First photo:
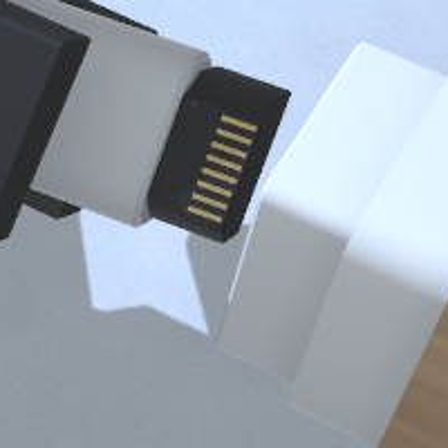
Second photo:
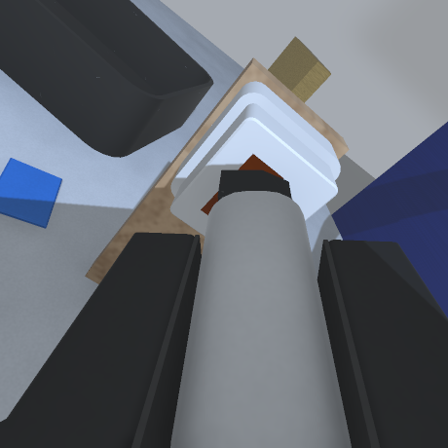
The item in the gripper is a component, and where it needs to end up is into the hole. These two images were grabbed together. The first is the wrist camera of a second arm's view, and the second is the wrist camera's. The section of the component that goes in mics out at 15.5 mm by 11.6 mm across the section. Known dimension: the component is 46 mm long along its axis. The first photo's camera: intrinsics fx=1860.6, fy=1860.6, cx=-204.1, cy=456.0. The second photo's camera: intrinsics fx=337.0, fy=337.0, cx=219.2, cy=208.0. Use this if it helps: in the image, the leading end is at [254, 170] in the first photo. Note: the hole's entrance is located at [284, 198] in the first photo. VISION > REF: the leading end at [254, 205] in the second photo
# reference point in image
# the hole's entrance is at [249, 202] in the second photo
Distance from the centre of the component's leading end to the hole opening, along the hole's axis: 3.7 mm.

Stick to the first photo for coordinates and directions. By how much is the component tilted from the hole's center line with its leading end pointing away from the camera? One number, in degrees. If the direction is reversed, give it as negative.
2
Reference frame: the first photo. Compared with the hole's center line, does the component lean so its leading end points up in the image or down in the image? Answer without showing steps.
up
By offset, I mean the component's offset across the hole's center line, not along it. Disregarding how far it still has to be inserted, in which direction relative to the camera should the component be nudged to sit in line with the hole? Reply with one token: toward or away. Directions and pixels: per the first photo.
away
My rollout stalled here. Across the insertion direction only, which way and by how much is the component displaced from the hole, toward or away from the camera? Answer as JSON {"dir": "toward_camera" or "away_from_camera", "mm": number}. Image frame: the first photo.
{"dir": "toward_camera", "mm": 1.3}
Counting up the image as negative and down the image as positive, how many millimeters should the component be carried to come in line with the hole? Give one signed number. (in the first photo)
+1.2 mm
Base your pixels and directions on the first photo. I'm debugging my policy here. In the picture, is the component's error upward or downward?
Upward
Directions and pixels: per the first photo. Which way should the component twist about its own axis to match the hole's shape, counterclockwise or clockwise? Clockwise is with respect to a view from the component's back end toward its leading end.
clockwise
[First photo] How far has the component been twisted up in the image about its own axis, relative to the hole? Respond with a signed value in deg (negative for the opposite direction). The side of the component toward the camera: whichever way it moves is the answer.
40
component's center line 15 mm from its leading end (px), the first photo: [114, 120]
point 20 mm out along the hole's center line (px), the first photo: [106, 116]
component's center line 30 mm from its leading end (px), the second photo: [257, 361]
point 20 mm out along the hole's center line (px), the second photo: [243, 272]
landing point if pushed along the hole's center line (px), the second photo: [255, 195]
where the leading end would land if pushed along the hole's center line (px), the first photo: [288, 186]
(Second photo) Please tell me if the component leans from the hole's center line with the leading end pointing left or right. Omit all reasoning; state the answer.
left
